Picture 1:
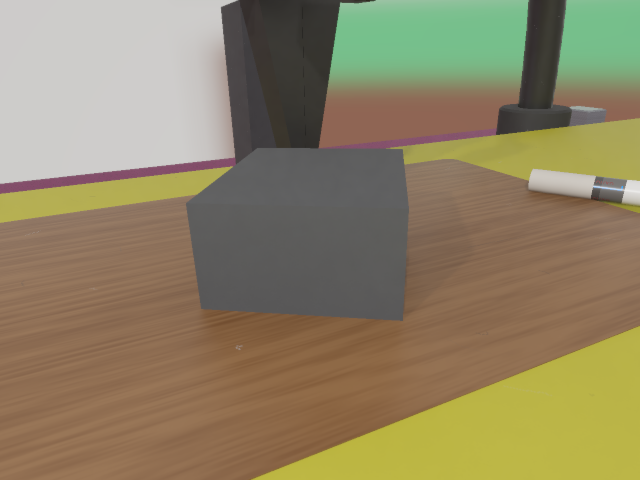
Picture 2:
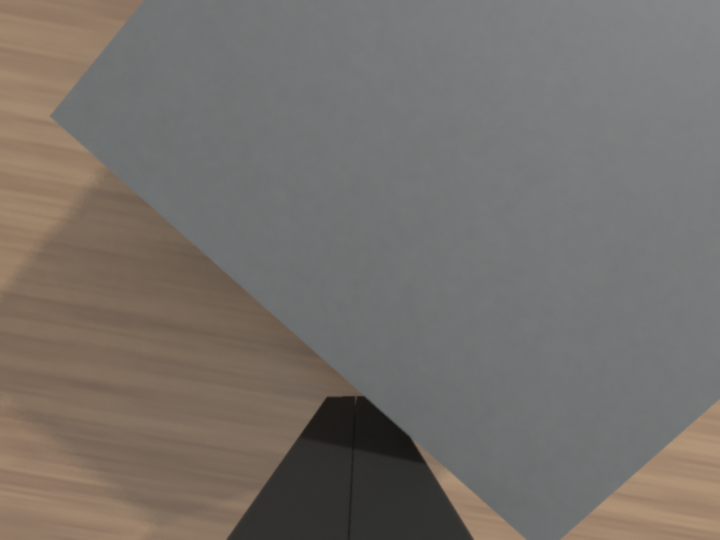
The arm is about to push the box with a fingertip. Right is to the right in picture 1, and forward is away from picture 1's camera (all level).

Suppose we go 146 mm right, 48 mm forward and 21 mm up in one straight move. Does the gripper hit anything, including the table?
No
